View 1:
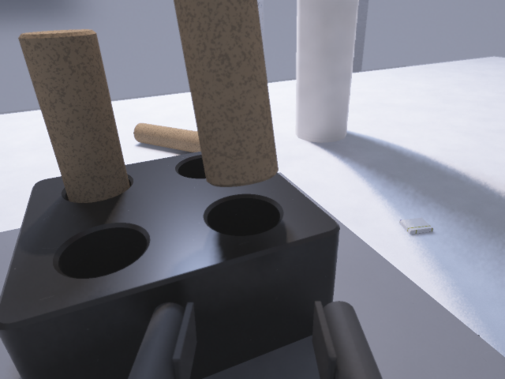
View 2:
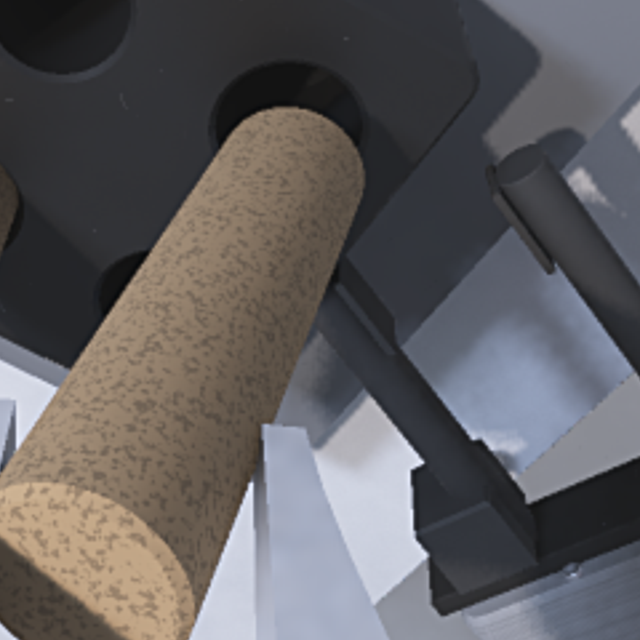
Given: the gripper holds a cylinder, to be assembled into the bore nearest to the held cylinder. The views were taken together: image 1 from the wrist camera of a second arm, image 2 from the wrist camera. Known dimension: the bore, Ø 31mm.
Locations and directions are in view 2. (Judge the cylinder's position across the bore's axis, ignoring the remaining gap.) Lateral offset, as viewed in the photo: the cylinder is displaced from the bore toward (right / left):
Right
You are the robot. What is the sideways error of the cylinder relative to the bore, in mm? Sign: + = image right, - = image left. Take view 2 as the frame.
+1 mm
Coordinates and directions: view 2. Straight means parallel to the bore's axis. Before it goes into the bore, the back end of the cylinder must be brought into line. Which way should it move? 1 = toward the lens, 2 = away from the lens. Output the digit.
2
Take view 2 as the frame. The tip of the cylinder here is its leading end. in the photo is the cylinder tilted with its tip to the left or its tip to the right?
right
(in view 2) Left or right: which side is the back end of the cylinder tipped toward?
Left
